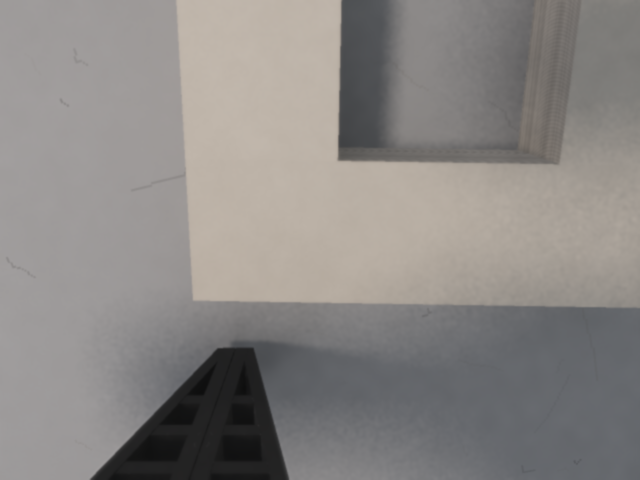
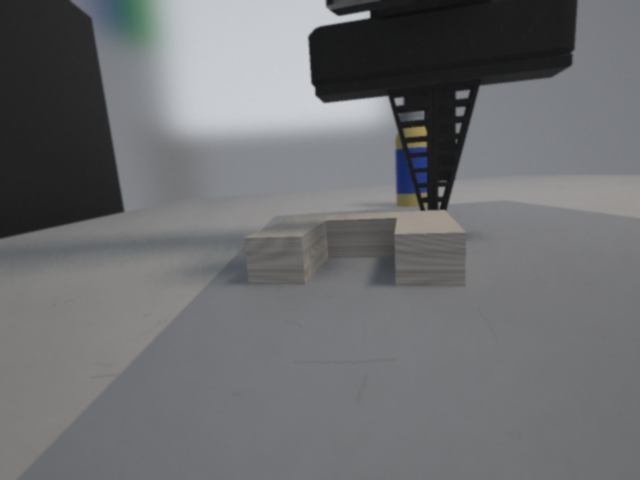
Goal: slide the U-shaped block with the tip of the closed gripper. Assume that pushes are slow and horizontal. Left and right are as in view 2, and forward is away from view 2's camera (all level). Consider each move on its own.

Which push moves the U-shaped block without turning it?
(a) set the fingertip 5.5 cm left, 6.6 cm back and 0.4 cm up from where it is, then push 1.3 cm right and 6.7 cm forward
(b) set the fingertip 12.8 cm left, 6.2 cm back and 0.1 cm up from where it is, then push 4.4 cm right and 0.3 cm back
(a)

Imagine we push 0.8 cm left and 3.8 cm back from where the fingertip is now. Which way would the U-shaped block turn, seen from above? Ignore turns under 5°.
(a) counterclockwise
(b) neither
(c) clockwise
c

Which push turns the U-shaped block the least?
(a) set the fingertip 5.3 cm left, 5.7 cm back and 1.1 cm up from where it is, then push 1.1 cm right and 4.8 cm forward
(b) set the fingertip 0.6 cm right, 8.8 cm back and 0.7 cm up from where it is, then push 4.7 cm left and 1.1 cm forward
(a)

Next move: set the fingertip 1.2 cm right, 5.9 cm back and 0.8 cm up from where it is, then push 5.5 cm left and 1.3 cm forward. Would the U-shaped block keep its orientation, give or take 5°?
Yes.

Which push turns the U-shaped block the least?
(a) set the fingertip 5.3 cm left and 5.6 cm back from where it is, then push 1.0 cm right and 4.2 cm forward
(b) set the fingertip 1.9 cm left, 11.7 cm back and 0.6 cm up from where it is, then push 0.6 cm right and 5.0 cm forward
(a)

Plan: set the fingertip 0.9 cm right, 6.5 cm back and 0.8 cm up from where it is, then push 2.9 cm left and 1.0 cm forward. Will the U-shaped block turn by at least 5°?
No.
